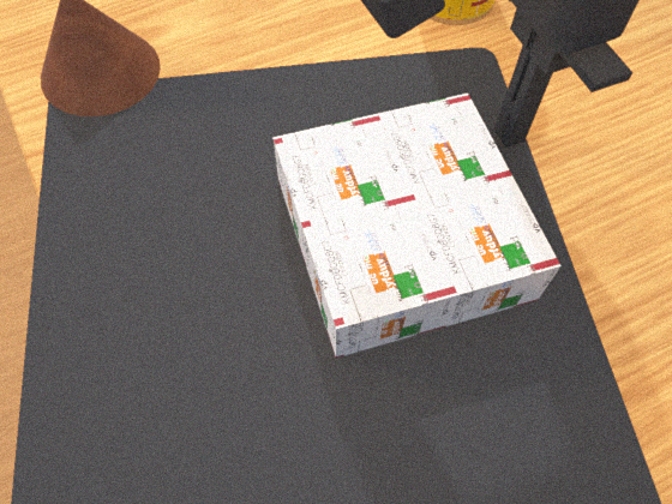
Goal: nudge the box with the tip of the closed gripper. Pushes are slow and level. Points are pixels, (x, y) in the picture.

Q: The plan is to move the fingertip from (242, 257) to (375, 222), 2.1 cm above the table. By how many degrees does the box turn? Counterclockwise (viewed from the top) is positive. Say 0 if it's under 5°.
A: 0

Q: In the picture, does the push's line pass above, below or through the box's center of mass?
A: Through it

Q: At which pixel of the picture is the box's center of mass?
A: (405, 218)
